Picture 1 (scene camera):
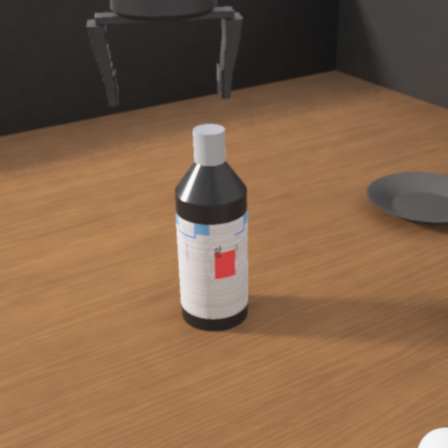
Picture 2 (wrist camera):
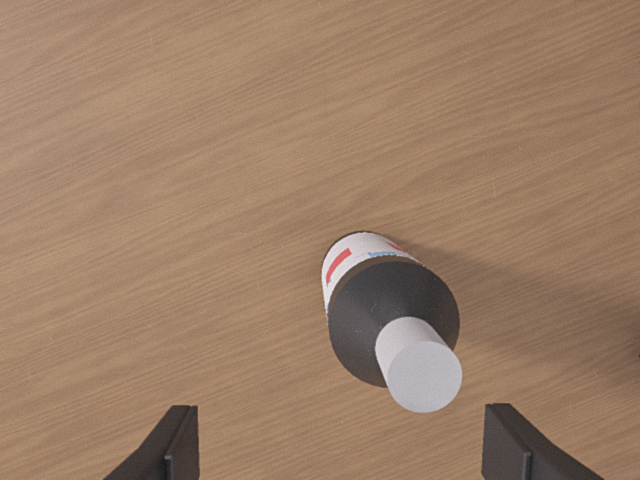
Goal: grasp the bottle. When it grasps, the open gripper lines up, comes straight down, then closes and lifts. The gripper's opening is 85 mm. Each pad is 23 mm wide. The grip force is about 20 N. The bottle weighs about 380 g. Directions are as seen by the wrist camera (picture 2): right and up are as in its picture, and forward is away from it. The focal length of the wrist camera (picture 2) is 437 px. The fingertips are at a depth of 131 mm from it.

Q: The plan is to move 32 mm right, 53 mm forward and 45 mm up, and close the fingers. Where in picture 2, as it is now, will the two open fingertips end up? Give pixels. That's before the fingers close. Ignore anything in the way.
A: (311, 274) and (512, 274)

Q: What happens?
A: The fingers miss it, and close on air.

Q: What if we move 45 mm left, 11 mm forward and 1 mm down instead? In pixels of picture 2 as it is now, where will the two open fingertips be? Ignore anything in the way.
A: (67, 428) and (331, 426)

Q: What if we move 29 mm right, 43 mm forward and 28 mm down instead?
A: (302, 461) and (515, 459)

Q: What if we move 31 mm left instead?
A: (95, 440) and (380, 438)

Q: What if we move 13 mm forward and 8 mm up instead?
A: (210, 398) and (467, 396)

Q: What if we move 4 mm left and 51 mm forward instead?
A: (223, 384) and (427, 383)

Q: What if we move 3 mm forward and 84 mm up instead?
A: (202, 160) and (478, 162)
